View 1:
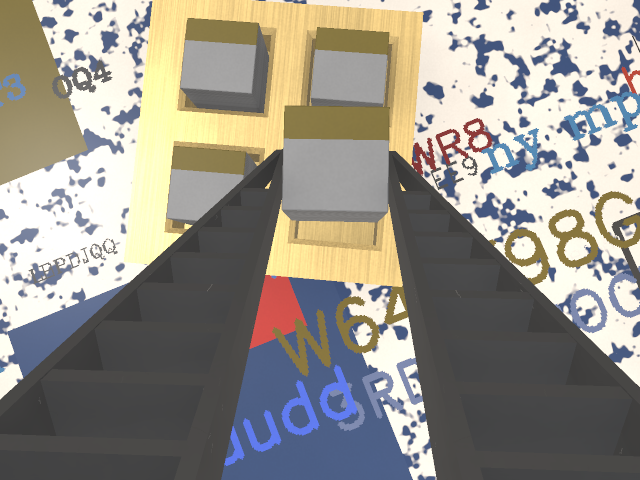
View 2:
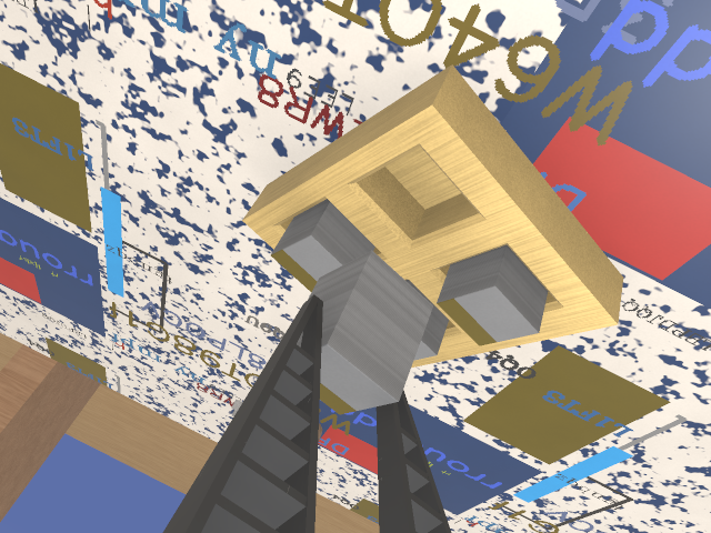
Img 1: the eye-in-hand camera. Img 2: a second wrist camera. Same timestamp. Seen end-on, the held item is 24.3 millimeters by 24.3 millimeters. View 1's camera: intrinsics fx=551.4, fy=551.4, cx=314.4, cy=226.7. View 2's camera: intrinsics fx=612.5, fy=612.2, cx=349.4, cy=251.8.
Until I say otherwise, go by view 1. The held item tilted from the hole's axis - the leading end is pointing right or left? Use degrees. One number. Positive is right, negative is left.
0

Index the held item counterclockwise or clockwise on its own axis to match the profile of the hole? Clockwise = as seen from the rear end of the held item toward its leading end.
Clockwise

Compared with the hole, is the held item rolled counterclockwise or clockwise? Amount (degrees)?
Counterclockwise, 4°

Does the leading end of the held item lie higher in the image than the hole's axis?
Yes
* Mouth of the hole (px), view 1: (338, 200)
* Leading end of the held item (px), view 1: (335, 179)
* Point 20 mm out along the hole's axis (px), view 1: (339, 193)
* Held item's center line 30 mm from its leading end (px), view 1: (335, 159)
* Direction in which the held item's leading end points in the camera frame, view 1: [0.03, 0.07, 1.00]
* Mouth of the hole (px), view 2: (414, 201)
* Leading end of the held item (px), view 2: (375, 290)
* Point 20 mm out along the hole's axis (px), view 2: (394, 245)
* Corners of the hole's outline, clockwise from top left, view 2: (354, 186), (418, 151), (477, 217), (410, 244)
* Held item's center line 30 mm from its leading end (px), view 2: (336, 378)
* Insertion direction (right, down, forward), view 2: [0.36, -0.70, 0.61]
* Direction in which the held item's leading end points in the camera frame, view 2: [0.36, -0.70, 0.61]
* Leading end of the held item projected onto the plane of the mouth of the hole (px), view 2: (412, 206)
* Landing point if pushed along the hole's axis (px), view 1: (335, 195)
